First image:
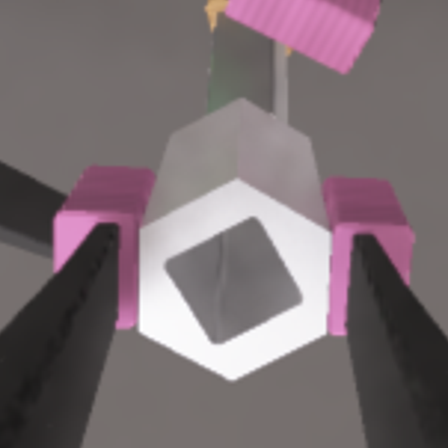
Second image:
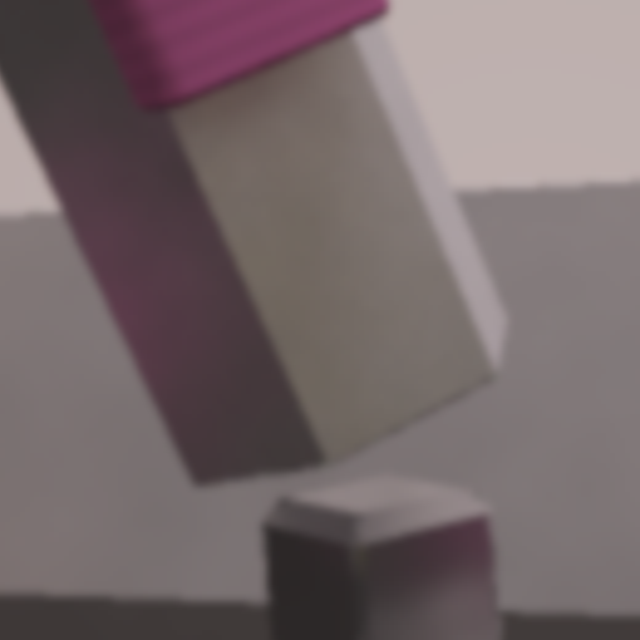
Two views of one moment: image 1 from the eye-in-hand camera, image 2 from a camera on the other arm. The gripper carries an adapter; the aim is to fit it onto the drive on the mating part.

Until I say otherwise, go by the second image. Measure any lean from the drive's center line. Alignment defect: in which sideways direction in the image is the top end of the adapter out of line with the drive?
Left

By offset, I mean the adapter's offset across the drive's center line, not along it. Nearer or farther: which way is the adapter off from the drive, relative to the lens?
Nearer

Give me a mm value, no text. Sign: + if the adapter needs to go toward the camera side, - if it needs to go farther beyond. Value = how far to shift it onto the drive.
-1.4

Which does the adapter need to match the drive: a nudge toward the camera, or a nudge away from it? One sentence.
It needs a nudge away from the camera.

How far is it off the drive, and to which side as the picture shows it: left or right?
0.7 mm to the left

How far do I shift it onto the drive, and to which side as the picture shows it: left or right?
0.7 mm to the right

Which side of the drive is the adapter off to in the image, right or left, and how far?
Left, 0.7 mm

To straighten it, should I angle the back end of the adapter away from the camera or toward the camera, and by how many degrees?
Away from the camera, 6.6 degrees
